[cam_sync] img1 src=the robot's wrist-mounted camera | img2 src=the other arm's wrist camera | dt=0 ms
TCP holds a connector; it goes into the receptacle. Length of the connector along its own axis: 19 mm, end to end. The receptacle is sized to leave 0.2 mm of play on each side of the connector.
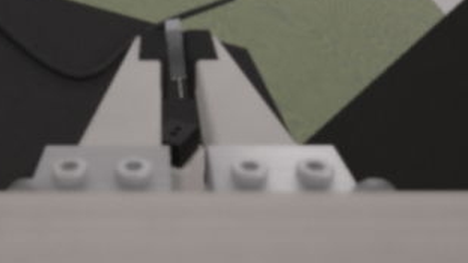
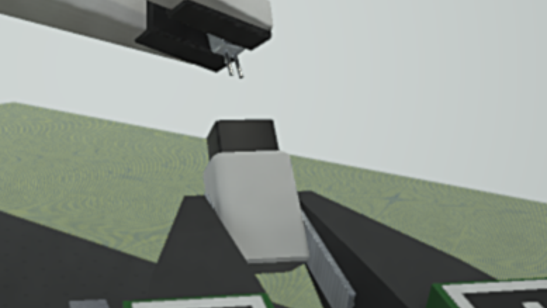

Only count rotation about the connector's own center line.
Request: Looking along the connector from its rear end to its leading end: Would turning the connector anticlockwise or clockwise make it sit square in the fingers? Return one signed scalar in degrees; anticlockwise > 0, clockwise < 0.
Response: 0
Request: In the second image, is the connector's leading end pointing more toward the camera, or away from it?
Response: toward
